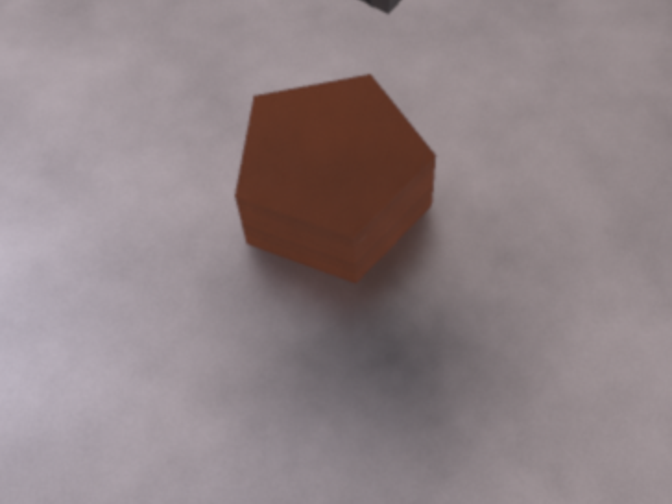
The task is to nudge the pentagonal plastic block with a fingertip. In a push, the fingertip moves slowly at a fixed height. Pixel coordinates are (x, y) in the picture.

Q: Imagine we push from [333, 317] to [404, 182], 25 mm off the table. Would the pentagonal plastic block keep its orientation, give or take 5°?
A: No
